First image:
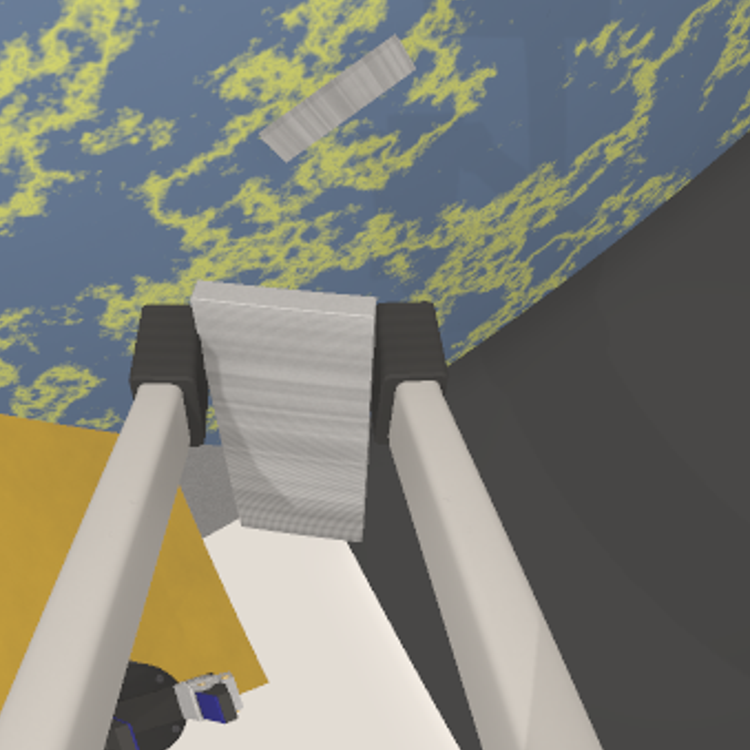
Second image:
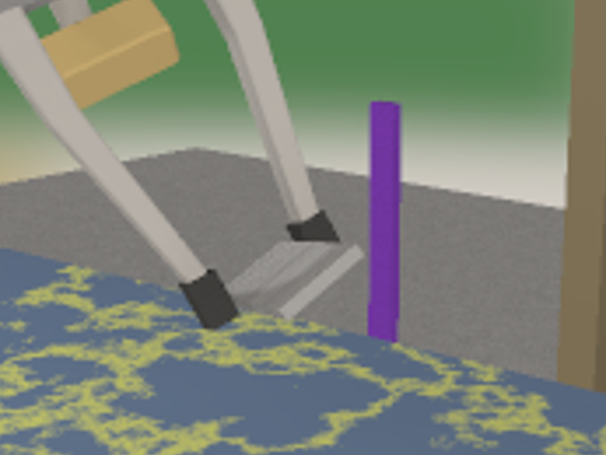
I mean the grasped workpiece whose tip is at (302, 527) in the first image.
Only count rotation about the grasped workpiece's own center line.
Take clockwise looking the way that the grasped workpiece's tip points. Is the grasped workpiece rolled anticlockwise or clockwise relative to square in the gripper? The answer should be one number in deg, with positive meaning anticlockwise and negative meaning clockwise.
-11
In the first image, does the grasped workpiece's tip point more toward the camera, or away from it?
away
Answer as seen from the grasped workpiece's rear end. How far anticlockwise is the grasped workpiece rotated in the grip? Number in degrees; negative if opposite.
-11
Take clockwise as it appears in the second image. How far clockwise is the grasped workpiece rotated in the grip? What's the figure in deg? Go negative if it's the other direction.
-11
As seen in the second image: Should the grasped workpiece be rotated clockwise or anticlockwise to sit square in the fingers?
clockwise
